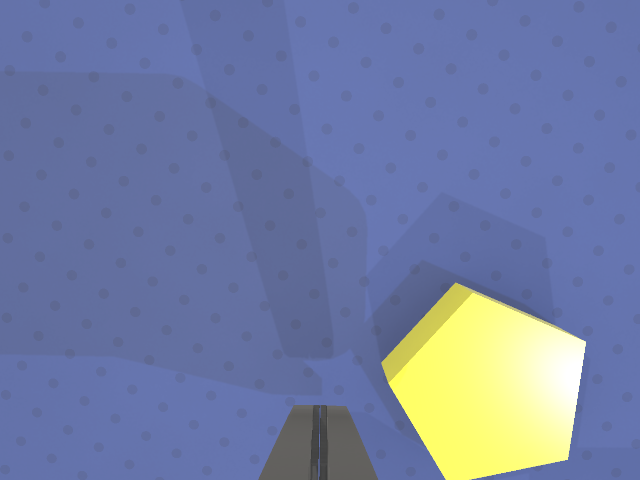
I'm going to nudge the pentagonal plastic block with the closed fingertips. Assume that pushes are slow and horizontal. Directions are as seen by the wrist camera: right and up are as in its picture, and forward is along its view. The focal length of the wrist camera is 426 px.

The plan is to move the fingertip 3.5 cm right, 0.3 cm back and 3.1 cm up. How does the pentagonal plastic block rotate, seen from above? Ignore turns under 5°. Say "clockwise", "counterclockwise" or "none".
clockwise

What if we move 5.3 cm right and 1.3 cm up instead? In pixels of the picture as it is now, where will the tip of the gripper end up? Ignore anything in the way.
[501, 367]
